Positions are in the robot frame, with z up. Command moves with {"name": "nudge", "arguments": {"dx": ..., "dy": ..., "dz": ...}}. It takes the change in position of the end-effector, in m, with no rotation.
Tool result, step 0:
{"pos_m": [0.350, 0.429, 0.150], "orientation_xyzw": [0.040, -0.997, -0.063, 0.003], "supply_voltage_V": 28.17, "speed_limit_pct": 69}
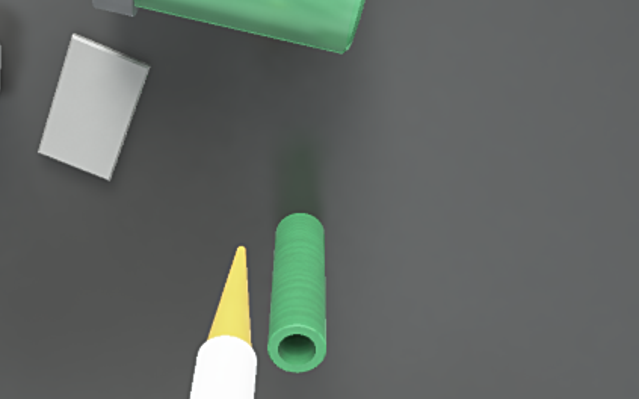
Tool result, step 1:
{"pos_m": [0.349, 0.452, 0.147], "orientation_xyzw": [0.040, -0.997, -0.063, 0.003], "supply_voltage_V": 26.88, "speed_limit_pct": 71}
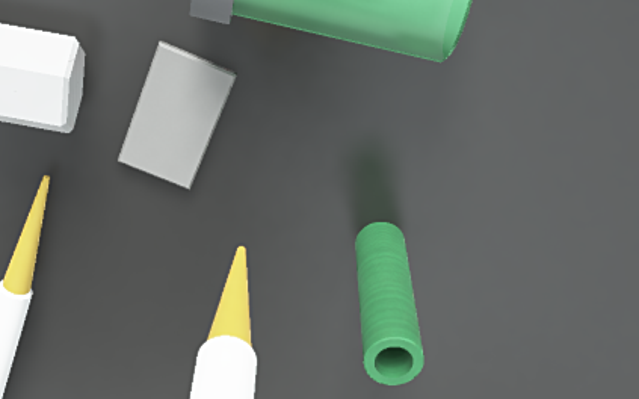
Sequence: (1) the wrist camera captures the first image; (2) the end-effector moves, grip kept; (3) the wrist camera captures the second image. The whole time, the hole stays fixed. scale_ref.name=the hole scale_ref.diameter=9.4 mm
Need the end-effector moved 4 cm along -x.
{"name": "nudge", "arguments": {"dx": -0.040, "dy": 0.000, "dz": 0.000}}
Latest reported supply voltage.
26.88 V
